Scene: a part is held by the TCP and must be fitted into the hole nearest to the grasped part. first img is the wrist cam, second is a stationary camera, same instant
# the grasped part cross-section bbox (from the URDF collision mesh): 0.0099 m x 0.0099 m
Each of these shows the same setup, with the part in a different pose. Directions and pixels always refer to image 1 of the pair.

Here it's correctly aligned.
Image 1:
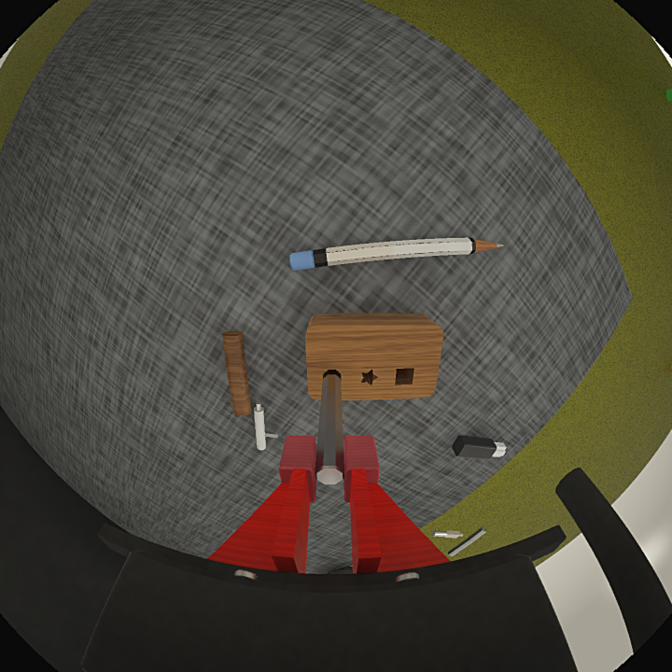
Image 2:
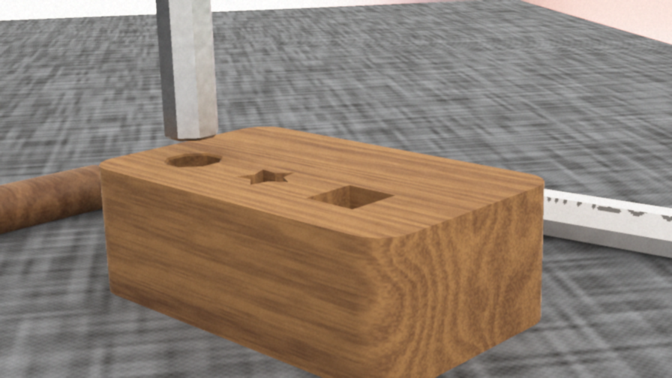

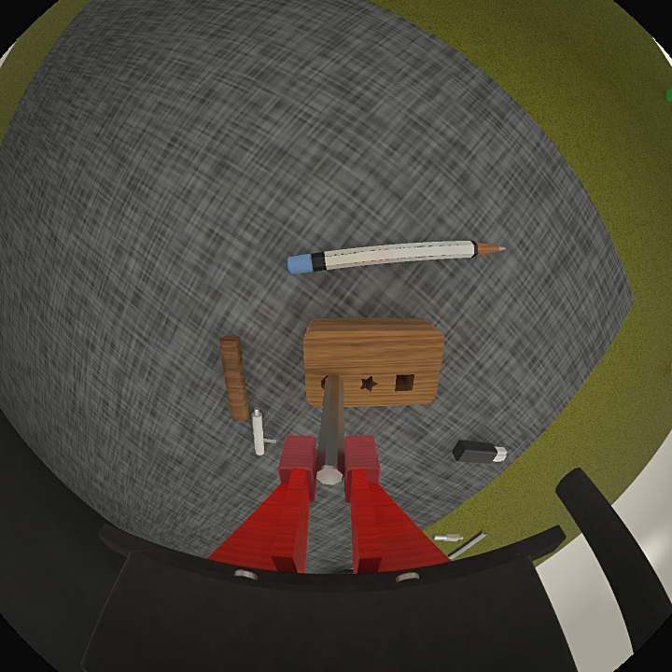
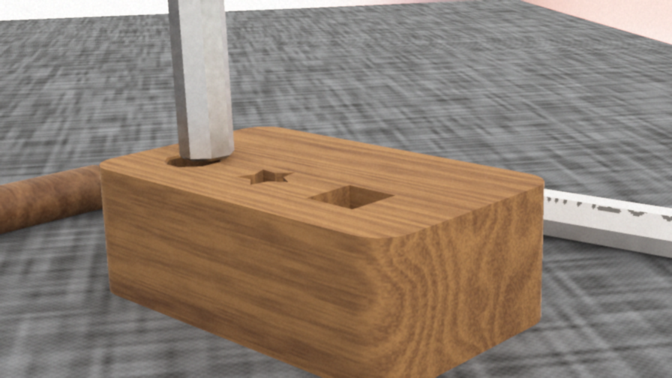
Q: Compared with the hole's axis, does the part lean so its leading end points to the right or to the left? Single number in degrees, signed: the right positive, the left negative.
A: 1.1
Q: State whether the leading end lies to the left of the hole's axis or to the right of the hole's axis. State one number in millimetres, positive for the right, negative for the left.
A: 2
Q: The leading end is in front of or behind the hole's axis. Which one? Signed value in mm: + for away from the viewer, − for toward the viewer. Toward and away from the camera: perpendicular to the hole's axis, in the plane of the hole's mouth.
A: -2
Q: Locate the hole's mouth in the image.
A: [330, 384]
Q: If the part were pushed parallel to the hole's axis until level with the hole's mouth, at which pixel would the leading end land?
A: [334, 381]
